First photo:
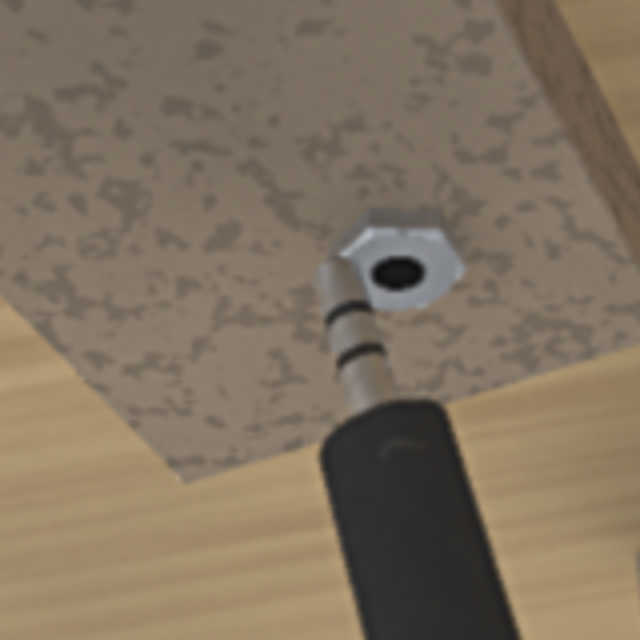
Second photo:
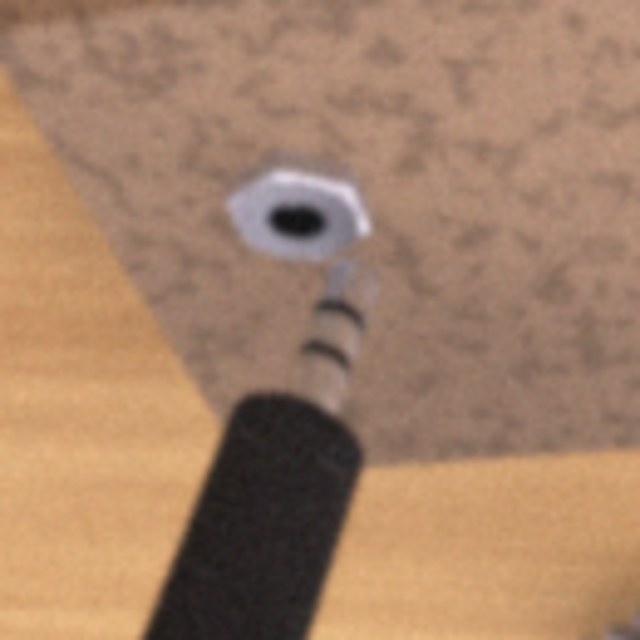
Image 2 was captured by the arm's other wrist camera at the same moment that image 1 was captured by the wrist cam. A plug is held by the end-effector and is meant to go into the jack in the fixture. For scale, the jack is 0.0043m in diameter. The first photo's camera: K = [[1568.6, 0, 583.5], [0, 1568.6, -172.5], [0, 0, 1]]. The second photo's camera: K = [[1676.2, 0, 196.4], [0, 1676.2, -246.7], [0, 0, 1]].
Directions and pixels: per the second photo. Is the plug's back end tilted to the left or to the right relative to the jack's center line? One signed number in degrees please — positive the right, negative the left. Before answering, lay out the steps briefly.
Leading end at (357, 269)
20 mm back along its center line: (267, 522)
If it were straight, that would be at (345, 553)
The difference has a component of 80.4 px to the left
At about 16.48 px/mm, that's 80.4 / 16.48 = 4.9 mm
Its back end leans asin(4.9 / 20) = 14° that way, so its leading end points to the right
=> -14
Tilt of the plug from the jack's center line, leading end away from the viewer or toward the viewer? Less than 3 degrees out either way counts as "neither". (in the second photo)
Away
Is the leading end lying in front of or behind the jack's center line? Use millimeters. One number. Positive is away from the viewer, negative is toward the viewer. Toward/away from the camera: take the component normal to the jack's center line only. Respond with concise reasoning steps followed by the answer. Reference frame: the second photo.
The second photo: leading end at (357, 269), jack at (297, 221)
The first photo: leading end at (335, 267), jack at (398, 273)
Let g be the gap along the axis, d the offset away from the second photo's camera, and s the offset to the right in the second photo
s ≈ 4.3 mm
In the second photo it looks 2.9 mm out along the axis: 0.82 g + 0.58 d - 0.01 s = 2.9
In the first photo it looks -0.6 mm out along the axis: 0.79 g - 0.61 d + 0.05 s = -0.6
Solving: g = 1.4 mm, d = 3.1 mm
=> 3.1
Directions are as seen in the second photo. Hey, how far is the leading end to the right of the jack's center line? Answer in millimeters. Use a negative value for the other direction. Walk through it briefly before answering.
Leading end at (357, 269), jack at (297, 221)
Gap along the axis ≈ 1.4 mm
Pushed straight in, it lands at (357, 252)
Its miss has a component of 62.1 px to the right
Scale that way ≈ 14.28 px/mm
Offset = 62.1 / 14.28 = 4.3 mm
=> 4.3
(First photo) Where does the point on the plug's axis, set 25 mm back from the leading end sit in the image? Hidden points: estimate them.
(430, 597)
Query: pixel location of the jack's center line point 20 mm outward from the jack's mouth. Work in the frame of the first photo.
(402, 525)
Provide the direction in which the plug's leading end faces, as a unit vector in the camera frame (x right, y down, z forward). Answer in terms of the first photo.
[-0.35, -0.62, 0.71]
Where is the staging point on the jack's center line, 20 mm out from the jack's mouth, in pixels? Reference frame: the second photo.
(277, 499)
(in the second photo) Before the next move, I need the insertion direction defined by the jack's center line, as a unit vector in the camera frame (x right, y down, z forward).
[0.11, -0.63, 0.77]
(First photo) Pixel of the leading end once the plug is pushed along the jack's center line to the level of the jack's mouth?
(335, 251)
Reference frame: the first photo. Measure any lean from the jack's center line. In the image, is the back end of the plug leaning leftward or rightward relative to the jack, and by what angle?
Rightward, 15°
